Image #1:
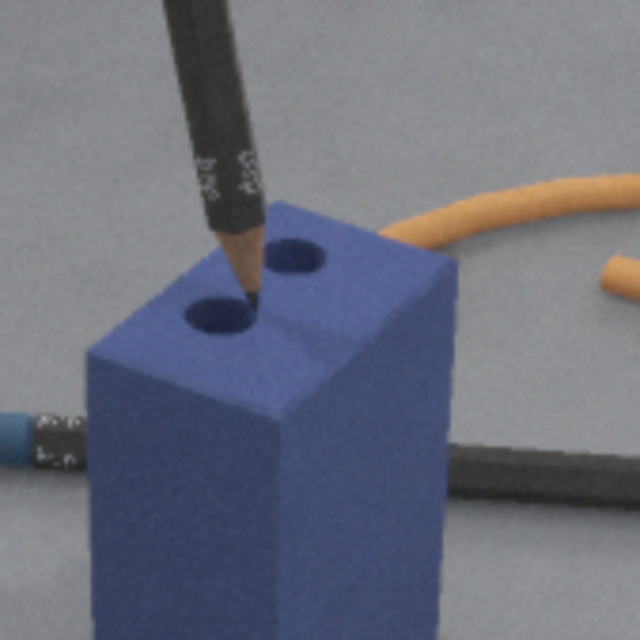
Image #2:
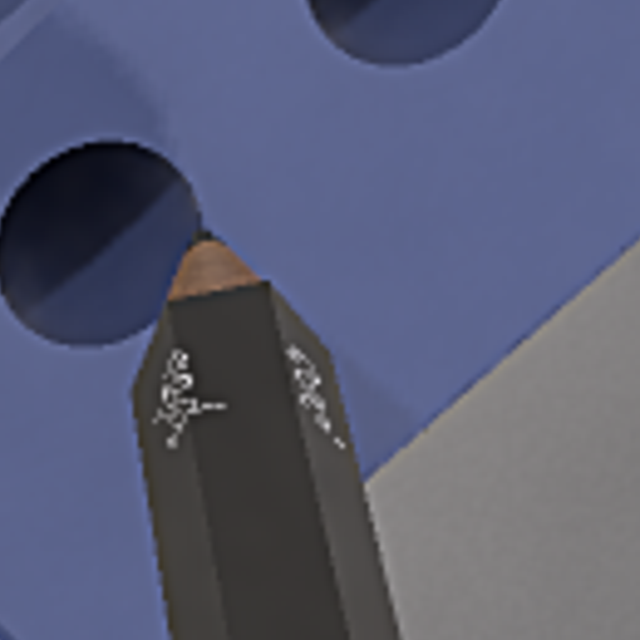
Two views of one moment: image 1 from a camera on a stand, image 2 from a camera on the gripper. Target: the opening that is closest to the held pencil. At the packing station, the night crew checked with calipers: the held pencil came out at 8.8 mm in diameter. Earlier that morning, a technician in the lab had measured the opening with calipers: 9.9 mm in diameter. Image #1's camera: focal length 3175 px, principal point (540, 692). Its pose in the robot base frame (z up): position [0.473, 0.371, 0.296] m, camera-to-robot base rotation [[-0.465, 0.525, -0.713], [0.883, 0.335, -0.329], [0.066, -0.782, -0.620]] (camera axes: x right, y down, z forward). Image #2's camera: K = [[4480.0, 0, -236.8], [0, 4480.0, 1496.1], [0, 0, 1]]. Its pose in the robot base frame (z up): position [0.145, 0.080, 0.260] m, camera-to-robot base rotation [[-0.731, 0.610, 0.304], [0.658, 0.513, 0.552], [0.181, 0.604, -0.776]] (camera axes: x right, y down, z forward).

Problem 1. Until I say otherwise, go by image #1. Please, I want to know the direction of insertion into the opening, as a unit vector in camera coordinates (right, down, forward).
[-0.07, 0.78, 0.62]
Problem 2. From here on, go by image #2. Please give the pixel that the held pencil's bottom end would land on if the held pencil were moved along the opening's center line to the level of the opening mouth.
(201, 234)
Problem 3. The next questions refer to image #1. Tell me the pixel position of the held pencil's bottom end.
(255, 309)
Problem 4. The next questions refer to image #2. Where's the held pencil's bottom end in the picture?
(202, 236)
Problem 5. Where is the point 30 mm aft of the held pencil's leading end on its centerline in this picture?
(261, 527)
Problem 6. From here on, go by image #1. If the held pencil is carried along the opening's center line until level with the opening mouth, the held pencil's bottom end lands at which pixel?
(255, 310)
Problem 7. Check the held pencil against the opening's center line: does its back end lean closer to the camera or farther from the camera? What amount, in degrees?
Closer, 3 degrees
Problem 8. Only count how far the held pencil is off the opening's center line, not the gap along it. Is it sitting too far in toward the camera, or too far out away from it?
Too far out away from it
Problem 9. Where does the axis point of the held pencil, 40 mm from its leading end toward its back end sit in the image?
(205, 50)
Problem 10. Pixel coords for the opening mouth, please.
(220, 315)
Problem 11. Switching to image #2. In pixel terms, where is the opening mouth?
(98, 245)
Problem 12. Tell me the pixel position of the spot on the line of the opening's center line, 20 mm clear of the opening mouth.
(210, 427)
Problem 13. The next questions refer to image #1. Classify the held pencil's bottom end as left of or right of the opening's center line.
Right
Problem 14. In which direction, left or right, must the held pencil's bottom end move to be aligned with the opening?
Left
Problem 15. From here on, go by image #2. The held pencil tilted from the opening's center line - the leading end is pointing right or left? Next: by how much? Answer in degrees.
Right, 10 degrees
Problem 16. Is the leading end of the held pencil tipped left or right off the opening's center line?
Right
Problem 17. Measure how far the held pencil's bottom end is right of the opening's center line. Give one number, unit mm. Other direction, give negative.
4.9
